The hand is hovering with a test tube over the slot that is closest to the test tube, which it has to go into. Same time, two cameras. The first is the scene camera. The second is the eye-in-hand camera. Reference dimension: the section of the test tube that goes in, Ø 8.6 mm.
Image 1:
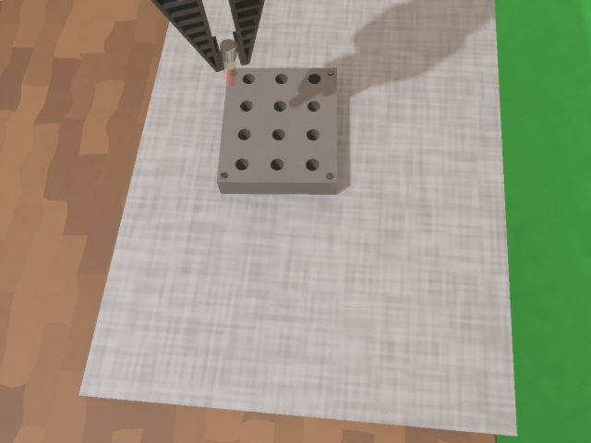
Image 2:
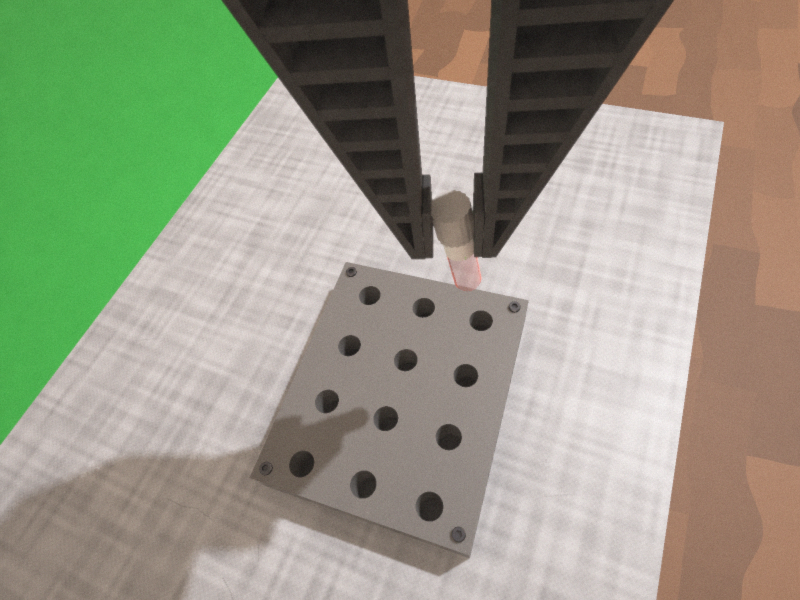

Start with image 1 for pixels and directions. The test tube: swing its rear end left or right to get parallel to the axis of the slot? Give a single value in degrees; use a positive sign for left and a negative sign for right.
6
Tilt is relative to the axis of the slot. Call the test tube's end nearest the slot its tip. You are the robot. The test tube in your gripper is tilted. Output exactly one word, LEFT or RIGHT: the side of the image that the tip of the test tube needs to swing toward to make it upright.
RIGHT
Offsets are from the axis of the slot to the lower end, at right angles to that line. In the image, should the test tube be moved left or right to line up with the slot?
Right
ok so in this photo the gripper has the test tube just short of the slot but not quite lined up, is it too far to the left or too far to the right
too far to the left
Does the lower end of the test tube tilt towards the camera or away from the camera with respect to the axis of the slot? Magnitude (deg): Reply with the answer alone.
0°
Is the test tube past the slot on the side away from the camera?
No
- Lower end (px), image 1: (229, 81)
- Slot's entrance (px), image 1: (244, 134)
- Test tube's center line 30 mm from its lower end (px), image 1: (228, 52)
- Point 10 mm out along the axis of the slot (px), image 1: (242, 127)
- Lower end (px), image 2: (468, 280)
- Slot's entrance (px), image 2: (465, 375)
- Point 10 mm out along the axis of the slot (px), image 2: (465, 366)
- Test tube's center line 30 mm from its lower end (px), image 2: (453, 222)
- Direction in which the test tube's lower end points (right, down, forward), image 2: [0.24, 0.50, 0.83]
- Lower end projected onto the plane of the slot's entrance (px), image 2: (470, 368)
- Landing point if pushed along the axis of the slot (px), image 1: (242, 138)
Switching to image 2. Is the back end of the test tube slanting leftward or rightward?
It slants leftward.
